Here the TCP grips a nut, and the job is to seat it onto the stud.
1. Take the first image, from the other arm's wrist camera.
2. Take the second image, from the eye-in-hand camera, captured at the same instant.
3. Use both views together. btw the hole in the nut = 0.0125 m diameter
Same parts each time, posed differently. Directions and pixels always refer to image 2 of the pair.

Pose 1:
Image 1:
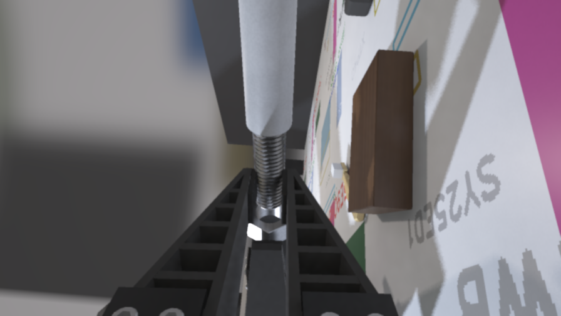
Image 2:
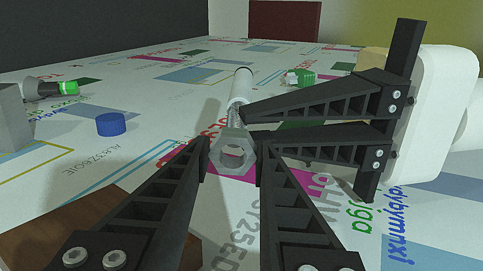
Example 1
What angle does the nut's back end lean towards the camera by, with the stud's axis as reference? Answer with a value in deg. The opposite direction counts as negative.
0

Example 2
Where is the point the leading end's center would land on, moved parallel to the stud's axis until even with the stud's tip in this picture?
(234, 138)

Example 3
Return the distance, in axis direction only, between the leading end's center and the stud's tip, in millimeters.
8.1

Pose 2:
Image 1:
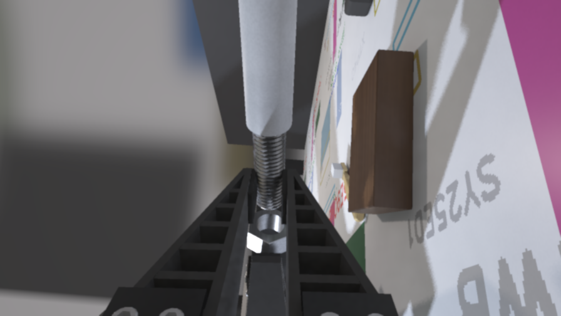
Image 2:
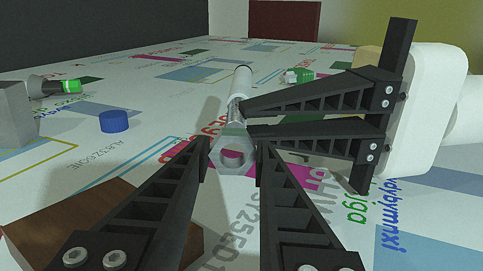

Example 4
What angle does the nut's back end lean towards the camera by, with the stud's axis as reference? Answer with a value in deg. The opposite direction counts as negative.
4

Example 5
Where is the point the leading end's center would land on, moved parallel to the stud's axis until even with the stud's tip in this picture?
(234, 131)

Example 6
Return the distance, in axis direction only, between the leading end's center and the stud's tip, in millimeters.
16.9

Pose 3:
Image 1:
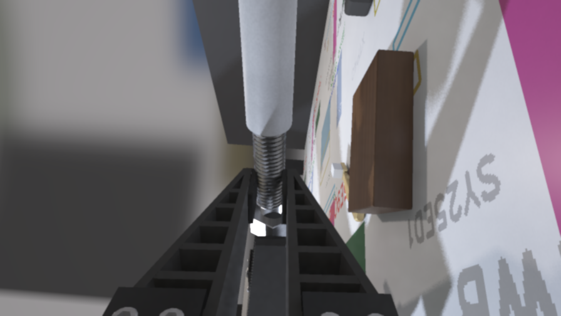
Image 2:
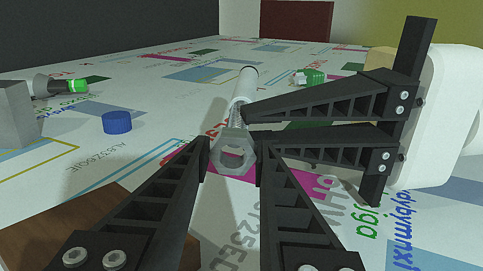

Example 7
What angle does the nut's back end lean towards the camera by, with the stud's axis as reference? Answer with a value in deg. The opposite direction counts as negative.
0

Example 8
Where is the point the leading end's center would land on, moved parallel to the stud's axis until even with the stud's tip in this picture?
(234, 141)

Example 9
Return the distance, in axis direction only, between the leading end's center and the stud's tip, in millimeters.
5.0

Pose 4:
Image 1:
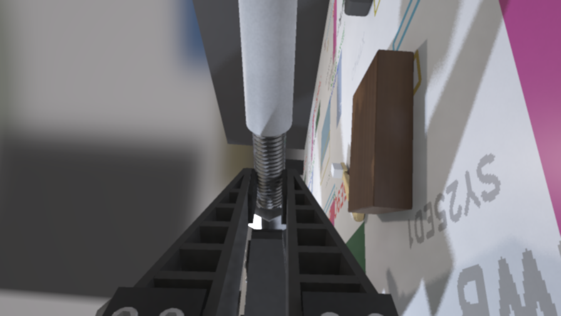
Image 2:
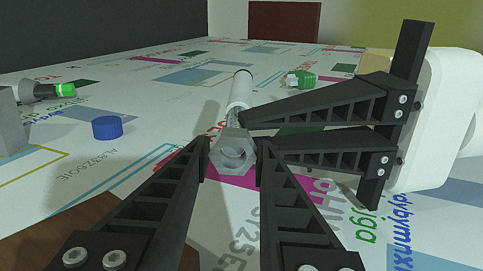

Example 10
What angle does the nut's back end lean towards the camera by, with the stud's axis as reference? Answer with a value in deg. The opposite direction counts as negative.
0

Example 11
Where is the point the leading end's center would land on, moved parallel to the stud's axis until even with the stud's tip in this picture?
(233, 145)

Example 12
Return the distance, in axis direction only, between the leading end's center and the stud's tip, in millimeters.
0.2

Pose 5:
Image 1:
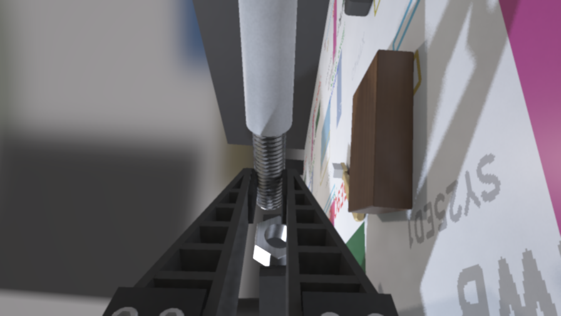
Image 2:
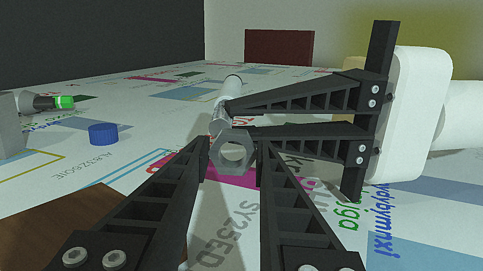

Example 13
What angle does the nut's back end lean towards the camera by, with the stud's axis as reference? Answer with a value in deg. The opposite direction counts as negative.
7

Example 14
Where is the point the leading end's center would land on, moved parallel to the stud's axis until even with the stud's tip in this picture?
(235, 137)

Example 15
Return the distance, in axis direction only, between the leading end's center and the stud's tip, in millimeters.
14.2
